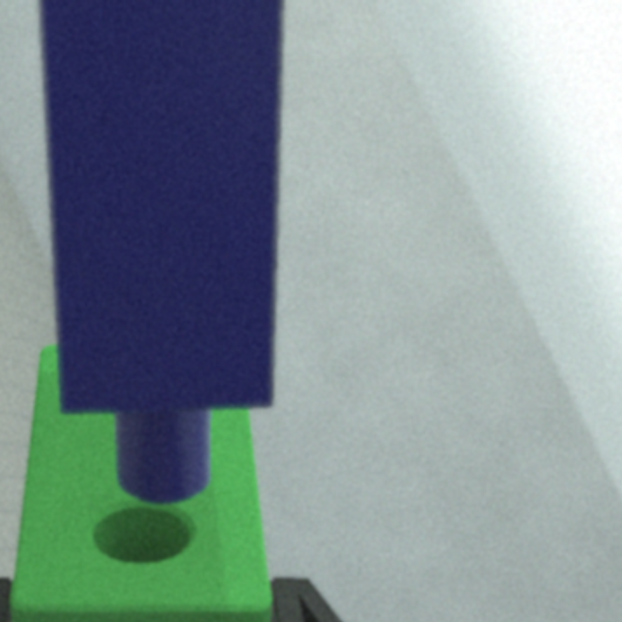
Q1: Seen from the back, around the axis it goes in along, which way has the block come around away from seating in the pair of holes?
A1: Counterclockwise

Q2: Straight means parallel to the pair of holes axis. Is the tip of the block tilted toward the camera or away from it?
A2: toward

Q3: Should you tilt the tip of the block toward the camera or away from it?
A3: away

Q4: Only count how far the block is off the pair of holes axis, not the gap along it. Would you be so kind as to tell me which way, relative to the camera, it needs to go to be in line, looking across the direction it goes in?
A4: Away from the camera

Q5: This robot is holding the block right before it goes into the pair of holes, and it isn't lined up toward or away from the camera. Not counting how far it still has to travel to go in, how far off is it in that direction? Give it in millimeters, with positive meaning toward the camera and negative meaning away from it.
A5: +1.3 mm

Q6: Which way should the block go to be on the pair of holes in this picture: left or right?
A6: left

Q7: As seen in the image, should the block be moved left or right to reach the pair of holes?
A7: Left

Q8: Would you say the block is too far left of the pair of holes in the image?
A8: No
